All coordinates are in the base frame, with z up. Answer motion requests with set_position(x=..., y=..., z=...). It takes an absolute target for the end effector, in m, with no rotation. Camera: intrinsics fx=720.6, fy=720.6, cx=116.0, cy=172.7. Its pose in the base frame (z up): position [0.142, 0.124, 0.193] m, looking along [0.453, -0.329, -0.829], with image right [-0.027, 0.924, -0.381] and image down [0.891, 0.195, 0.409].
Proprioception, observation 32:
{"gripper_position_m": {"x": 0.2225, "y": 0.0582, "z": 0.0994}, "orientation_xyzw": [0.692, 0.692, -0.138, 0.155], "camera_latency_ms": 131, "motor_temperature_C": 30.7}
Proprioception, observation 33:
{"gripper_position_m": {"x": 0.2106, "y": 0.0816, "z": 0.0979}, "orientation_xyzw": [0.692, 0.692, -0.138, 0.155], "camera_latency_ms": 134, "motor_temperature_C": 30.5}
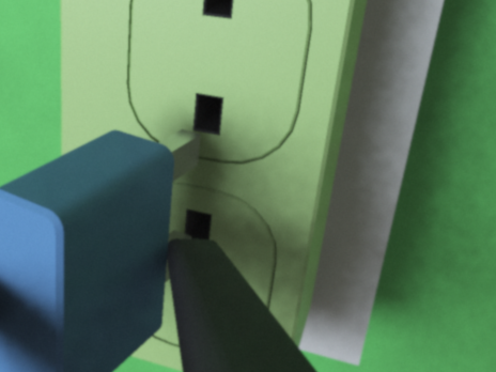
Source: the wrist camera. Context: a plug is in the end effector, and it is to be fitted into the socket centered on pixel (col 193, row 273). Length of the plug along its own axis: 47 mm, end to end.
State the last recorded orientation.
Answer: [0.692, 0.692, -0.138, 0.155]
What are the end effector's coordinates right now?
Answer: {"x": 0.2106, "y": 0.0816, "z": 0.0979}
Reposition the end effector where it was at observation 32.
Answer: set_position(x=0.2225, y=0.0582, z=0.0994)
